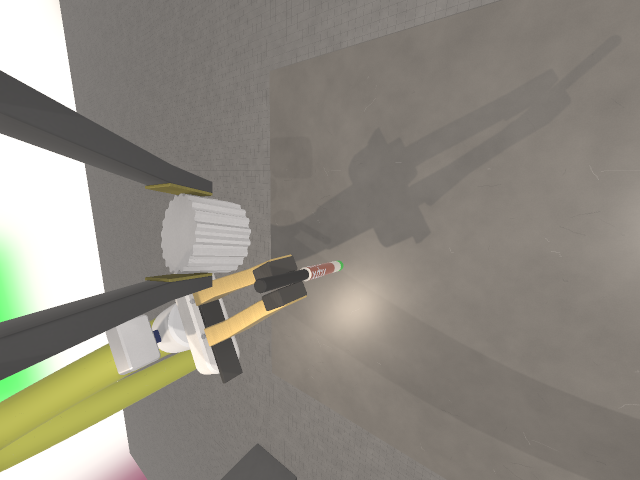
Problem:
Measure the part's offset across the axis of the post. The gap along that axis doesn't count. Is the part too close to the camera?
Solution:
No.

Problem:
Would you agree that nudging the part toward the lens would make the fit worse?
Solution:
No

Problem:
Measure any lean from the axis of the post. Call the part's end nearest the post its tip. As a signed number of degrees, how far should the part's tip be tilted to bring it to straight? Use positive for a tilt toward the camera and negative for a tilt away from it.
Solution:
-17°

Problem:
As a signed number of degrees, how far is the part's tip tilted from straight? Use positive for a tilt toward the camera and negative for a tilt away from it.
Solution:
+17°

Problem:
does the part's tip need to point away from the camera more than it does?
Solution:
yes

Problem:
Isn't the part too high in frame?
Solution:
Yes

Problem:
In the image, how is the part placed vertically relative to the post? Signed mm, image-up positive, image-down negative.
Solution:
+25.9 mm

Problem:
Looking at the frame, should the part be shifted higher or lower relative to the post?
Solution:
Lower

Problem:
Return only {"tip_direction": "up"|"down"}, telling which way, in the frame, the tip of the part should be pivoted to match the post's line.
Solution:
{"tip_direction": "up"}

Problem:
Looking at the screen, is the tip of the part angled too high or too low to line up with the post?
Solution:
Too low

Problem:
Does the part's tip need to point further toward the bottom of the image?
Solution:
No
